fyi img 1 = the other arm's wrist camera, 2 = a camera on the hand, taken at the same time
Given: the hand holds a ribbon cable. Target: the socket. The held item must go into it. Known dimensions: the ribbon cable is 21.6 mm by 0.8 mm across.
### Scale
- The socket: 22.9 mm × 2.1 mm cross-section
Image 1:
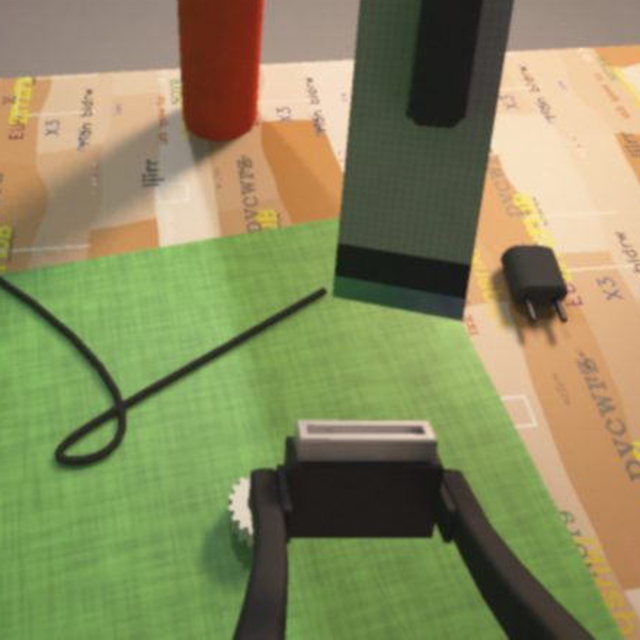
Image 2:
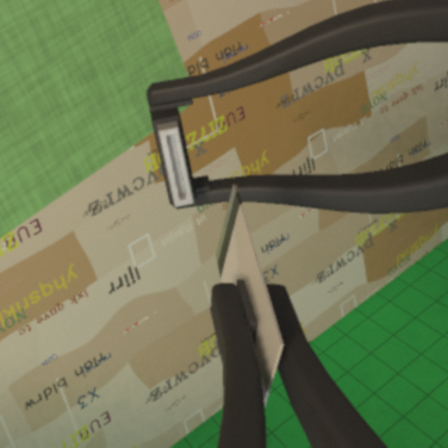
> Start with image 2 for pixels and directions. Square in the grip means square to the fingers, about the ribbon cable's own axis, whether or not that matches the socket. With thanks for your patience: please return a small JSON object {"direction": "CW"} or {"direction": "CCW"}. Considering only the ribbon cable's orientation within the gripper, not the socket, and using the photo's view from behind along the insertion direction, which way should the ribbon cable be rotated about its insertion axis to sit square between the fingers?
{"direction": "CCW"}

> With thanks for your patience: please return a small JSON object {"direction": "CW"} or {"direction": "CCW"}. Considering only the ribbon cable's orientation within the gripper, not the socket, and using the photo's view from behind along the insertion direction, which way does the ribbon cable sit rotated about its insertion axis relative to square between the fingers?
{"direction": "CW"}

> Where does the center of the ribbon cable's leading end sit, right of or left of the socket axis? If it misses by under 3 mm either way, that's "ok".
right

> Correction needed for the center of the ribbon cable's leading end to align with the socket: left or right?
left

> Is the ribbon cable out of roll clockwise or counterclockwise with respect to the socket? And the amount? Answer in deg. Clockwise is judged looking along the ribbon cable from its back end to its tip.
22° clockwise

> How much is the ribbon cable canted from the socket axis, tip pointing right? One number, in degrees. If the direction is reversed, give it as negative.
2

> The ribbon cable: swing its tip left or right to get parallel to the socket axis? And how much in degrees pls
2° left
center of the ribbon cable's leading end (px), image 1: (395, 307)
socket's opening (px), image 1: (365, 429)
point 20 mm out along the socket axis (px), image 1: (376, 342)
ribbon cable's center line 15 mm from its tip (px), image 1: (406, 224)
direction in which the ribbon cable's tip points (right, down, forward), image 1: [-0.03, 0.95, 0.32]
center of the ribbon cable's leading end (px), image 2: (226, 220)
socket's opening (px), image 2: (176, 168)
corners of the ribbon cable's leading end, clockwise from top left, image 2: (233, 184), (236, 185), (218, 254), (215, 254)
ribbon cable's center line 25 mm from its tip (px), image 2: (240, 278)
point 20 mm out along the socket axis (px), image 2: (184, 201)
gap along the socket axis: 33.0 mm
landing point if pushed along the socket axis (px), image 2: (207, 162)
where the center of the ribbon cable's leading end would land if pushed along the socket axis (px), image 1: (375, 464)
